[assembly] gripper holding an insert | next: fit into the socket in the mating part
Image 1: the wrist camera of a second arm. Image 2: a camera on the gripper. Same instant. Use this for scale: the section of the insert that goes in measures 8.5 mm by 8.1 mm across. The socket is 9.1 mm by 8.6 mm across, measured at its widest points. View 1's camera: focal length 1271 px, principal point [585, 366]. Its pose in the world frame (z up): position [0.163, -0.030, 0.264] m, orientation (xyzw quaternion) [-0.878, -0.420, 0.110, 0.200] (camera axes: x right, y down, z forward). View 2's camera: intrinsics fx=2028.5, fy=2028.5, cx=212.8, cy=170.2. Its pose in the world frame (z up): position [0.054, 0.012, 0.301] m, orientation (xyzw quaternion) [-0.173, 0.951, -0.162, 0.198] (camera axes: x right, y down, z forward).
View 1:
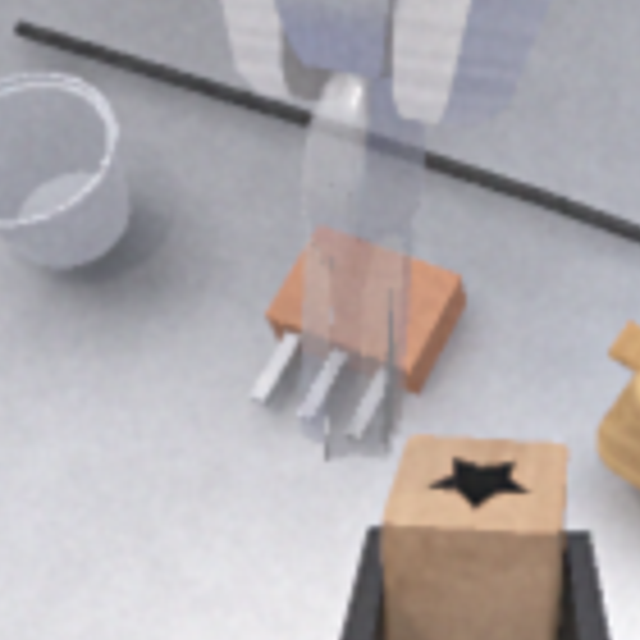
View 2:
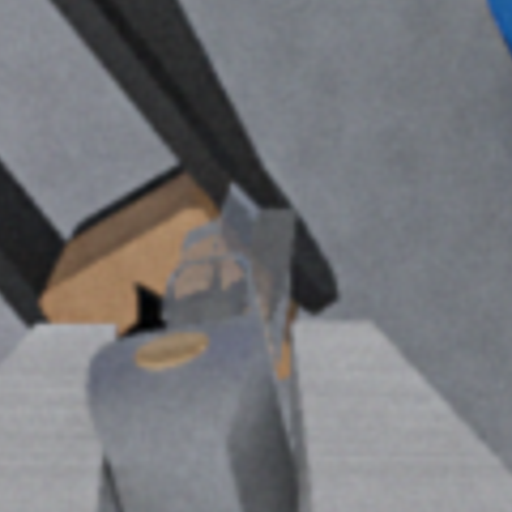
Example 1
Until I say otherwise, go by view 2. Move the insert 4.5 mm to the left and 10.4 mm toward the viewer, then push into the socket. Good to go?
No. That move goes the wrong way. Tilt the insert's rear end 5° toward the viewer, pivoting on its tip. Turn it 18° anticlockwise, as seen from its rear end. Move the insert 4.5 mm to the left and 10.4 mm away from the viewer. Then slide it straight in.
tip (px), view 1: [352, 441]
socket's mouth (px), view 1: [480, 480]
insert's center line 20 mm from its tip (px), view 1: [363, 210]
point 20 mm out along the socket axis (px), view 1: [483, 270]
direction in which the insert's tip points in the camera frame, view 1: [-0.12, 0.92, 0.39]
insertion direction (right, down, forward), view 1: [-0.05, 0.90, 0.43]
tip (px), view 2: [245, 236]
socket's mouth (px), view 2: [168, 333]
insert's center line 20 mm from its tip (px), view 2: [227, 331]
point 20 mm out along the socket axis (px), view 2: [149, 416]
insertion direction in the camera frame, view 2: [0.05, -0.21, 0.98]
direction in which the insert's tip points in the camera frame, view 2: [0.08, -0.28, 0.96]
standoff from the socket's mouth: 6.0 mm
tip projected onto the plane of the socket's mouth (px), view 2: [248, 217]
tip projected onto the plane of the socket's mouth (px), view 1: [354, 502]

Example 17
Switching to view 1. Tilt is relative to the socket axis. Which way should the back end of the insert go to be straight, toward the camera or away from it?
Toward the camera, by 2°.

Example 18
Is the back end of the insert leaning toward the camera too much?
No
